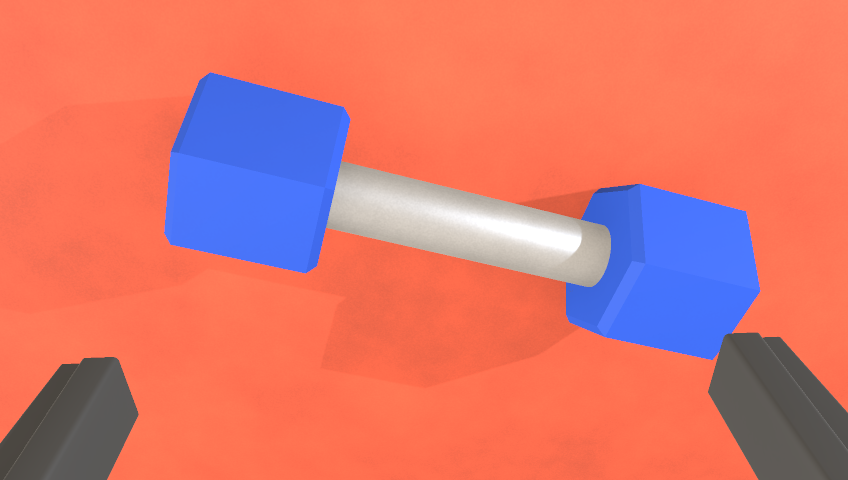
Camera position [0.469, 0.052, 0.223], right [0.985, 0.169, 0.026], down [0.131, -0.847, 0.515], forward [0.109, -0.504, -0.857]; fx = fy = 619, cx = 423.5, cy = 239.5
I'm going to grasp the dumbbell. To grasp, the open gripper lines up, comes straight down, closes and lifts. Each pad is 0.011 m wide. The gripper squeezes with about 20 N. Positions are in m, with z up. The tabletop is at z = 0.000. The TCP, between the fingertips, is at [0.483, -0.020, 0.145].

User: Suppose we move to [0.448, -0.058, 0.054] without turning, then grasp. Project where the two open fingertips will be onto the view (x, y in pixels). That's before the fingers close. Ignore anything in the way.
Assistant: [132, 256] and [442, 245]

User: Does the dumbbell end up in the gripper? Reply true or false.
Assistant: false

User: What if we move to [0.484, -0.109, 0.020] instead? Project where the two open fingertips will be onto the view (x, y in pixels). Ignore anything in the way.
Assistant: [261, 325] and [501, 316]

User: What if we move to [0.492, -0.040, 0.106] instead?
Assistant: [237, 334] and [649, 319]

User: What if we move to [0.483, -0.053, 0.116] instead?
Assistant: [186, 399] and [605, 382]

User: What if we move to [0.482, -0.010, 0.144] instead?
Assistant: [119, 337] and [732, 314]

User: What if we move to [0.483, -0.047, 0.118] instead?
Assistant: [182, 388] and [616, 371]
